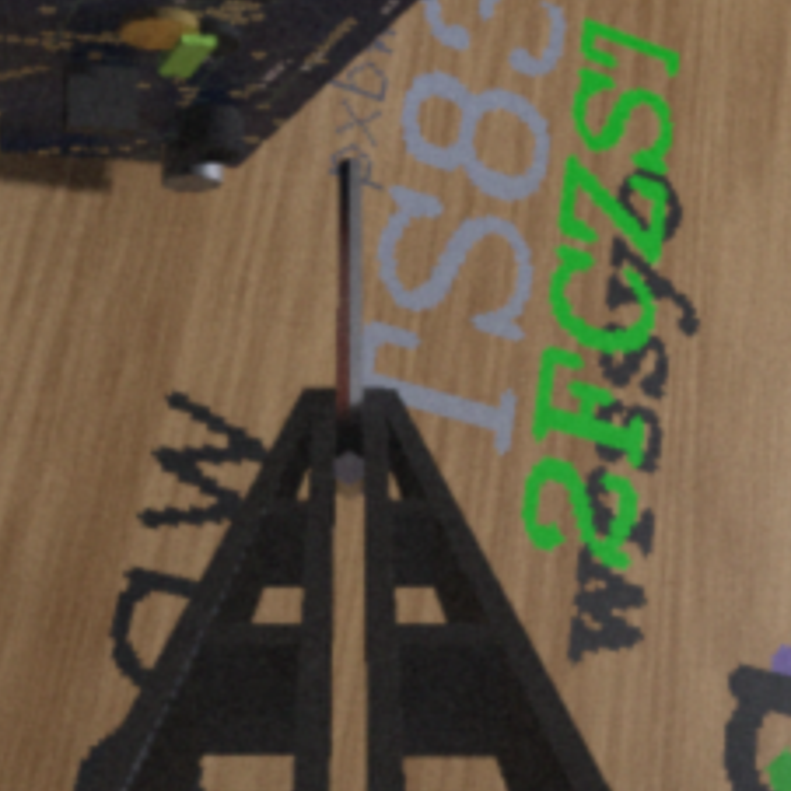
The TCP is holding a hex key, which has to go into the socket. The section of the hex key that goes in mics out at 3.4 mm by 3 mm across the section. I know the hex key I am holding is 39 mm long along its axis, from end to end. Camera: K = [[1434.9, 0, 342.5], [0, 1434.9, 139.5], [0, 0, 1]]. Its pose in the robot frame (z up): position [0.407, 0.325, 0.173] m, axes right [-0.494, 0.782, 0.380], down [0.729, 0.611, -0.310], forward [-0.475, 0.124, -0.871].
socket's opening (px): (210, 156)
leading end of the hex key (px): (350, 160)
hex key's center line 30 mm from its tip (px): (349, 413)
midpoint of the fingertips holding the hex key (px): (349, 404)
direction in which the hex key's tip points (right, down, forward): [0.00, -0.94, 0.34]
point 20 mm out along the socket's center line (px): (214, 325)
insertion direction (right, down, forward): [-0.05, -0.95, 0.31]

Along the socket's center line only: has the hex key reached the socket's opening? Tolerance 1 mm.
yes
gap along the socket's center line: 0.2 mm

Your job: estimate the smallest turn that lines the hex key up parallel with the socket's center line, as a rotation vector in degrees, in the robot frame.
[0, 0, 4]

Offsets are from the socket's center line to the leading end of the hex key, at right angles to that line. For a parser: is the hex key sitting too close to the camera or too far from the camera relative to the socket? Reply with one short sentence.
It is too far from the camera.

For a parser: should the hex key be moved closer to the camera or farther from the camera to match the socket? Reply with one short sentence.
It should be moved closer to the camera.

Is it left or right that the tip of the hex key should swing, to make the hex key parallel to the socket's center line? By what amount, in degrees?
left, 3 degrees

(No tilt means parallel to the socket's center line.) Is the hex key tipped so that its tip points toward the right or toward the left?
Its tip points toward the right.

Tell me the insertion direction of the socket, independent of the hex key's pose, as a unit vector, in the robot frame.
[-0.81, -0.58, 0.00]

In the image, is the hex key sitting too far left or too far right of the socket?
Right

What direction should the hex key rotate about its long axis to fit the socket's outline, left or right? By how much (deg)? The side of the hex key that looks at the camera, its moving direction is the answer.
Can't tell exactly from this view: probably between 16 degrees right and 73 degrees right. I'd look again from closer, or from another side.
